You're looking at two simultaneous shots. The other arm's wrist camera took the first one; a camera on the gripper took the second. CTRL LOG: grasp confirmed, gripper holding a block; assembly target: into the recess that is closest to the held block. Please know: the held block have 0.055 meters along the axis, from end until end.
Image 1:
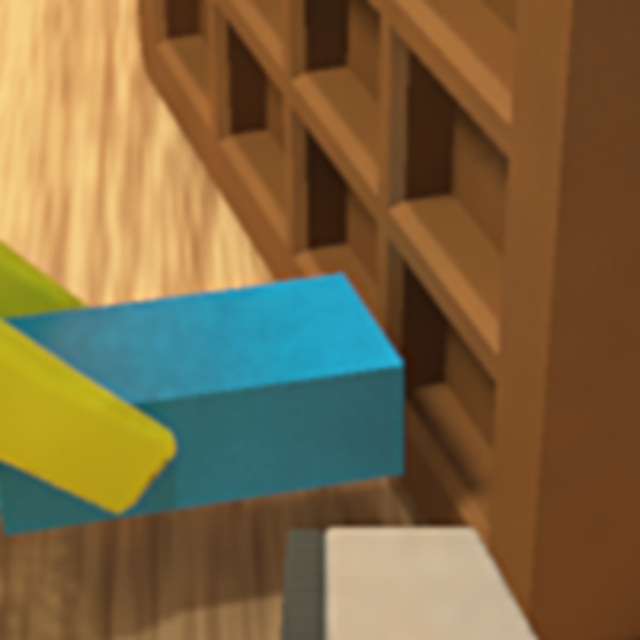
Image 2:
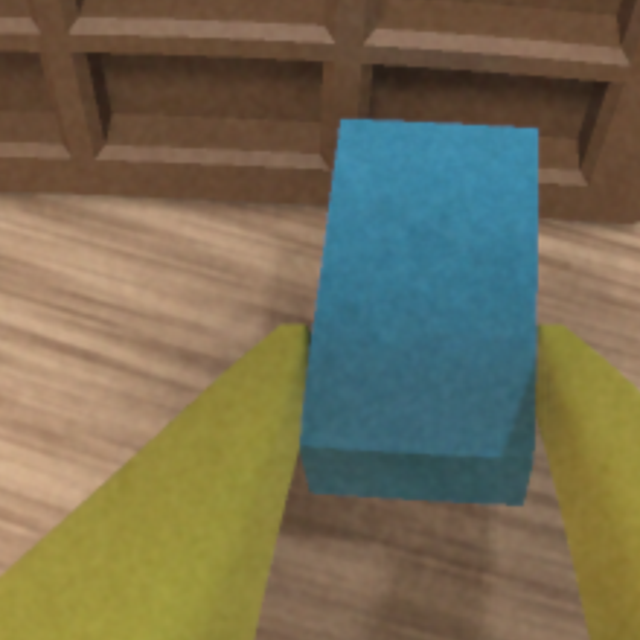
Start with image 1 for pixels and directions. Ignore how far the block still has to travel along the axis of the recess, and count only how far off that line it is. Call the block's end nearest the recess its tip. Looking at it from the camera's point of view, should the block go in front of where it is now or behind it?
front

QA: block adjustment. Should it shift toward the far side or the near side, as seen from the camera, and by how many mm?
Near side, 5.9 mm

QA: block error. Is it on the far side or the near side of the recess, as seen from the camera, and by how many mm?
Far side, 5.9 mm

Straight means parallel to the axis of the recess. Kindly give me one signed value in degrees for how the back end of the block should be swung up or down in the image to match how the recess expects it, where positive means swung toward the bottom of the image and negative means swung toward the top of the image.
+2°

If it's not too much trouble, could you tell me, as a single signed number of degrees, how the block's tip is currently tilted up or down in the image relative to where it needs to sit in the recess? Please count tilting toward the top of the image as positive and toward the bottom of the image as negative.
-2°

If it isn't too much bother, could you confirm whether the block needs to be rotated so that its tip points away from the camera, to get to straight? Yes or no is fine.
Yes

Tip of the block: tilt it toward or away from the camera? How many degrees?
Away, 3°

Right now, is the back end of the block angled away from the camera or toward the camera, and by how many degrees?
Away from the camera, 3 degrees

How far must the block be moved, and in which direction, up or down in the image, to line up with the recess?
4.4 mm down

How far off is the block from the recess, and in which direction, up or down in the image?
4.4 mm up

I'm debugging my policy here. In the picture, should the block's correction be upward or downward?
Downward
